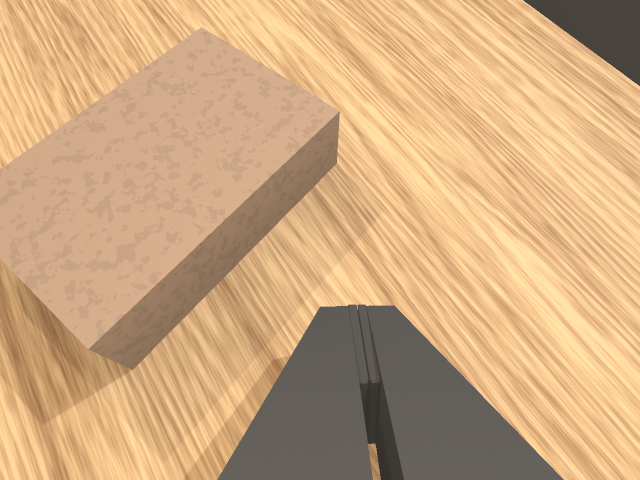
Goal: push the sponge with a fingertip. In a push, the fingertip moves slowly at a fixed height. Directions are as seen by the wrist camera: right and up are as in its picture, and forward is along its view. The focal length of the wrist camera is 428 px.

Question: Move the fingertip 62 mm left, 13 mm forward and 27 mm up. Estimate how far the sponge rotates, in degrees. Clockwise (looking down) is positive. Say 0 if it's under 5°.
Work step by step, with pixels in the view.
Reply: The push goes from [355, 332] to [142, 231].
In the view, it goes mostly left.
The center of mass is at [170, 181]. Projected to the push's height, it's at [172, 185].
The push's line passes below the center of mass.
Pushing left, below the center of mass, turns it clockwise.
Answer: 29

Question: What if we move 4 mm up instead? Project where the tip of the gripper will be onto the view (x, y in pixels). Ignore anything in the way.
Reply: [355, 317]

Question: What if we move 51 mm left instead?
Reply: [163, 332]
